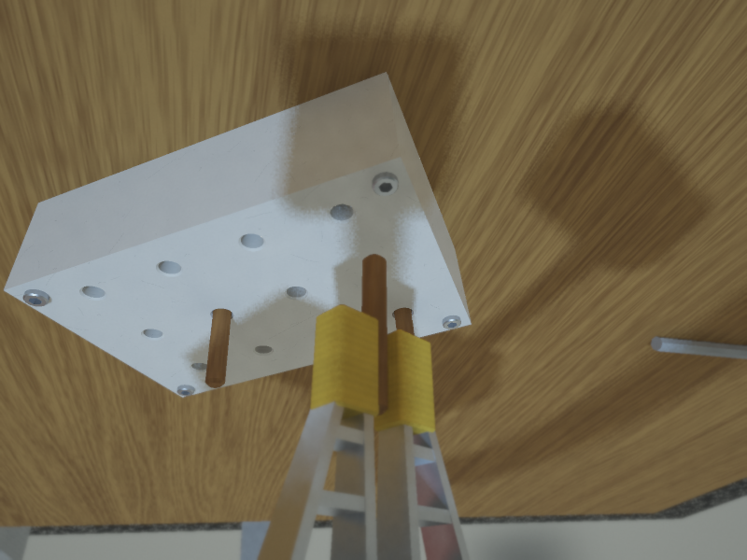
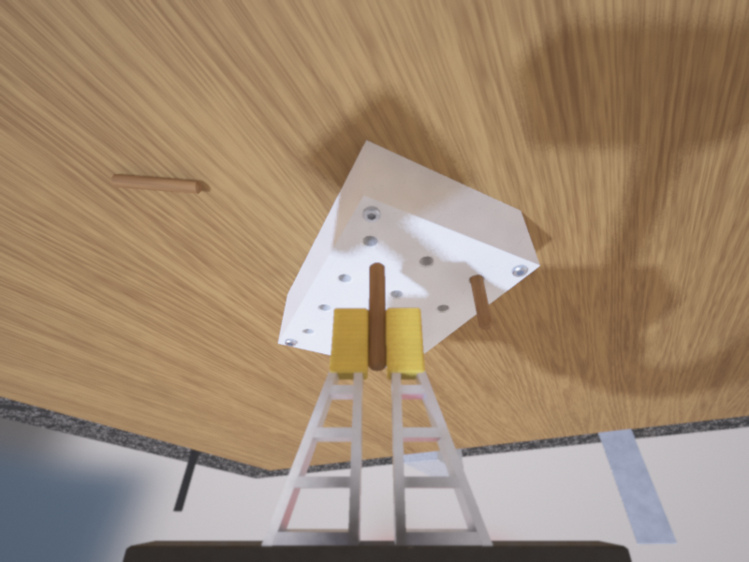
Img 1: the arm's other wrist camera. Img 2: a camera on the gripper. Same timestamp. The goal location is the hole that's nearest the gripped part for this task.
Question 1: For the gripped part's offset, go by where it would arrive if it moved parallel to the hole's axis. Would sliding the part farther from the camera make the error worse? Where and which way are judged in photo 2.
No
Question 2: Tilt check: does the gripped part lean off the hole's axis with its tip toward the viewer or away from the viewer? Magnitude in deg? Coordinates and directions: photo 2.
Toward, 7°
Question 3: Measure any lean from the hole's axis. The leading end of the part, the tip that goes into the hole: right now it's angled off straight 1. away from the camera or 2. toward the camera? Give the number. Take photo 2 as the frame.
2
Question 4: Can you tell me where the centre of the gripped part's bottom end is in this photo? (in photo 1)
(374, 258)
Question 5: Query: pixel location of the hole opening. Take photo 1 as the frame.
(341, 214)
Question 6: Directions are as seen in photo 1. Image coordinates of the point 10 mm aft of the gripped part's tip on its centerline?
(374, 298)
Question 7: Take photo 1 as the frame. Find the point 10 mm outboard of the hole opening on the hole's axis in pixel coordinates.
(343, 245)
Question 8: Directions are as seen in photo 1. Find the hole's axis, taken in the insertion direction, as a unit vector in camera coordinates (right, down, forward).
[-0.08, -0.81, 0.59]
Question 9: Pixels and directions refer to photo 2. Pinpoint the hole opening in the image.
(370, 242)
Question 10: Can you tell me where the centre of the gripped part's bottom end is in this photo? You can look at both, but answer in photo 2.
(377, 264)
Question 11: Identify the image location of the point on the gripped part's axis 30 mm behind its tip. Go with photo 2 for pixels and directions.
(377, 353)
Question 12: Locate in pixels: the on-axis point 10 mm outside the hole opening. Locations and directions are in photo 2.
(369, 262)
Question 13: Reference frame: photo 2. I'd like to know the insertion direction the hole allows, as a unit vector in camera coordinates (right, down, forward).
[0.01, -0.79, 0.61]
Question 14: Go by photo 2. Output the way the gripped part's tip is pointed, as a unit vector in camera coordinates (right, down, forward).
[0.00, -0.86, 0.51]
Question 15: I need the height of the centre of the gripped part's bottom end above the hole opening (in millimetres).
16.5 mm
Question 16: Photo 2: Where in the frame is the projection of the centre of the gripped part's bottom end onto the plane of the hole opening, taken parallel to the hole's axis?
(377, 229)
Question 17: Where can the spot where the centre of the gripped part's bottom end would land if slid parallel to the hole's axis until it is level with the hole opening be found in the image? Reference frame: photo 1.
(368, 204)
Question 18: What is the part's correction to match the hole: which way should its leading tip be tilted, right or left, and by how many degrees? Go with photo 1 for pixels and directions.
Left, 5 degrees
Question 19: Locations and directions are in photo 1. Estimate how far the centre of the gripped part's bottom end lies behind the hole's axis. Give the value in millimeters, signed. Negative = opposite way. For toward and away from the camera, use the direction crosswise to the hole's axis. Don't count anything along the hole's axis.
-2.6
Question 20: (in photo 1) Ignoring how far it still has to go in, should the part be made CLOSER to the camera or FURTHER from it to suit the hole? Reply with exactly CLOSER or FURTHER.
FURTHER
